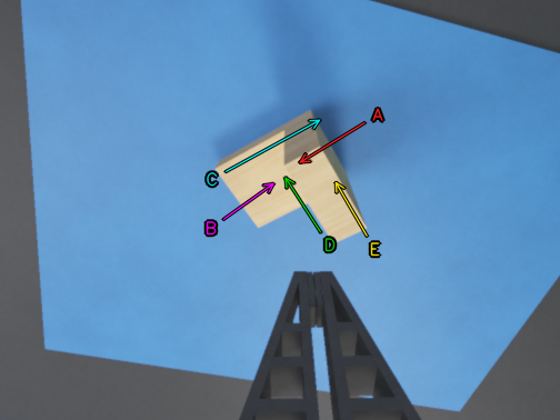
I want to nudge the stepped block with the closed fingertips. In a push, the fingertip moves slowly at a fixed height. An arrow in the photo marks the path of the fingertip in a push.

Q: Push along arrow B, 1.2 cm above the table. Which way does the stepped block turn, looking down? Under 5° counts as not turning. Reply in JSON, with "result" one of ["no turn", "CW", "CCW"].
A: {"result": "no turn"}
